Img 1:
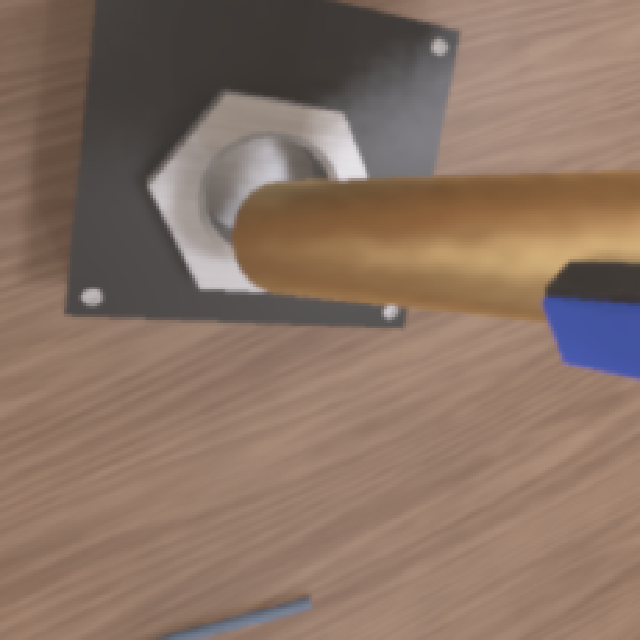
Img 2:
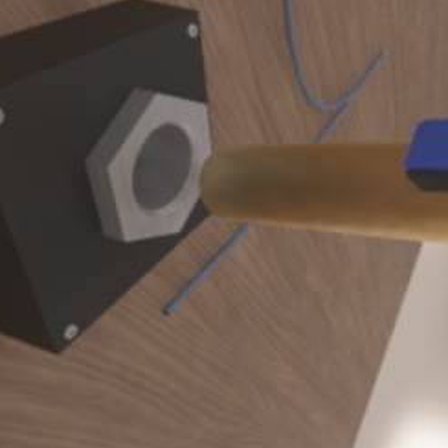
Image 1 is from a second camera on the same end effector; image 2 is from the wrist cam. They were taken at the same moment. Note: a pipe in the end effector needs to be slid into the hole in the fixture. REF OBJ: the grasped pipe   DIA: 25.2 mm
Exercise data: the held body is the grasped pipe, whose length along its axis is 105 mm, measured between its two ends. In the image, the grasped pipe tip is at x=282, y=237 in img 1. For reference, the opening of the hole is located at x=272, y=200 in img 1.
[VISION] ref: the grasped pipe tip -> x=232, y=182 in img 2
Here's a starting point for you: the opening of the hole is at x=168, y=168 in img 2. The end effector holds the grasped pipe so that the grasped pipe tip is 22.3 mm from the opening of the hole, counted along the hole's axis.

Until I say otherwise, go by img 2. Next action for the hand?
Tilt the pipe's tail end 8° down in the image and 27° farther from the camera, pivoting on its leading end. Move the pipe 3 mm closer to the camera. Then push it straight in.
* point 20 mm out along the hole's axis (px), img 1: x=287, y=220
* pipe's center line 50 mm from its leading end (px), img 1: x=445, y=243
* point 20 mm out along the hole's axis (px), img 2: x=220, y=183
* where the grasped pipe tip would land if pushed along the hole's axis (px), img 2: x=175, y=166
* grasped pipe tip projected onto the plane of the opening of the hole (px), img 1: x=266, y=212
